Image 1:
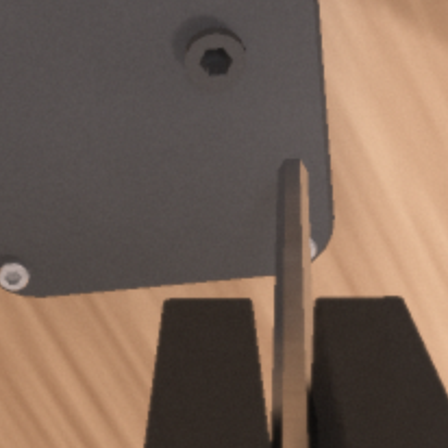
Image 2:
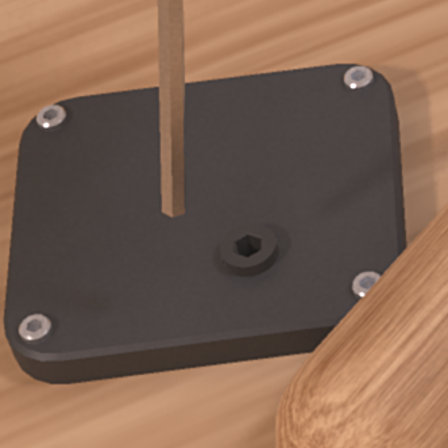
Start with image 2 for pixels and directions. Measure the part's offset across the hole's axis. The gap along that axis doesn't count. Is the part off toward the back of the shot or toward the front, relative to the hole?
Toward the front

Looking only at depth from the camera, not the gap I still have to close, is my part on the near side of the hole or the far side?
It's on the near side.

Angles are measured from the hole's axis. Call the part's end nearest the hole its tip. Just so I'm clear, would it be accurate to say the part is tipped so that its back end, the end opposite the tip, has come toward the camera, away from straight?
No

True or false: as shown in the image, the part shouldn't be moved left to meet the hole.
True

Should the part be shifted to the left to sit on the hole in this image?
No

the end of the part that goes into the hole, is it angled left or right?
left

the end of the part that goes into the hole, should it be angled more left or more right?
right
